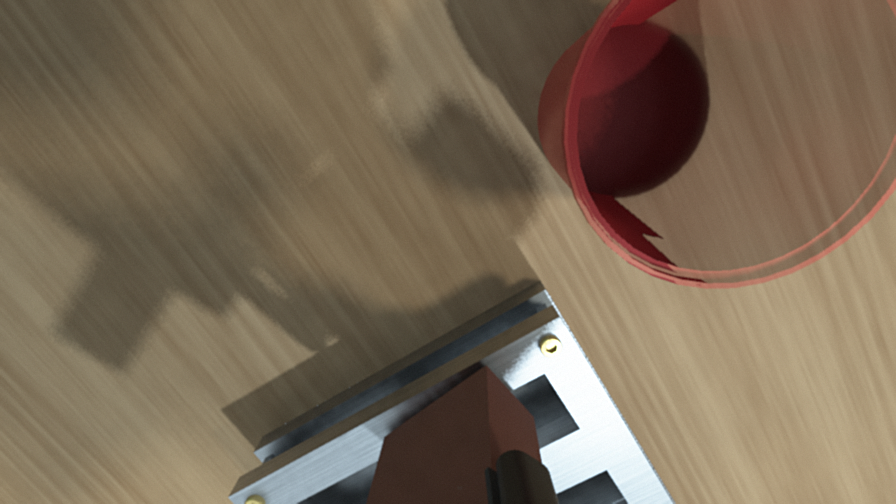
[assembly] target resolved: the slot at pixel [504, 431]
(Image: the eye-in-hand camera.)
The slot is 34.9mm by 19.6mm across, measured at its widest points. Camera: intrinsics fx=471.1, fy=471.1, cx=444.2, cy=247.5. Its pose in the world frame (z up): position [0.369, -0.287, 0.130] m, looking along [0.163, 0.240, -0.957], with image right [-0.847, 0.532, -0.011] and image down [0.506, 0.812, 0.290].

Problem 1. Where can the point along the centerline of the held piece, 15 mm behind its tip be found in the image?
(455, 467)
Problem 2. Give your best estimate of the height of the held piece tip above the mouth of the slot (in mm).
1.5 mm
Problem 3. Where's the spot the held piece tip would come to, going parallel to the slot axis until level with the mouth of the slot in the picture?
(457, 421)
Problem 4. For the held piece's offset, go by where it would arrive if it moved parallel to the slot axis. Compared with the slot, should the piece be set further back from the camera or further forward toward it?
Further back
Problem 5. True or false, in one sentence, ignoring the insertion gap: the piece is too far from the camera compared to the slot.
False, it is not too far from the camera.
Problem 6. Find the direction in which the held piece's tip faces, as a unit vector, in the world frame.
[-0.04, 0.03, -1.00]
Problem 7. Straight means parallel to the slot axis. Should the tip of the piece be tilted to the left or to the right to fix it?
The tip should be tilted to the left.
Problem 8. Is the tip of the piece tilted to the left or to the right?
The tip is tilted to the right.
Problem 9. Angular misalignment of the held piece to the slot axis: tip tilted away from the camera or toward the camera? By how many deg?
0°
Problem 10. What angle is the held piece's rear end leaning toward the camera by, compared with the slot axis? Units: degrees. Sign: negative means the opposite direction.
0
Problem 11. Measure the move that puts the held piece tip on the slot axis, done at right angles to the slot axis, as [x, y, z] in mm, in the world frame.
[-8.8, 9.1, 0.0]
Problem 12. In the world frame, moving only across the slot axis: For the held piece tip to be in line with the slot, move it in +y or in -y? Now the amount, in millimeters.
+y, 9.1 mm
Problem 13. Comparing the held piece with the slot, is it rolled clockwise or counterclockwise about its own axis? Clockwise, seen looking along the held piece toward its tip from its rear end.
Counterclockwise
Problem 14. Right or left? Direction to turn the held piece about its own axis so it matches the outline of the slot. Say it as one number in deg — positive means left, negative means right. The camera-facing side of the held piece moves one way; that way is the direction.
-8
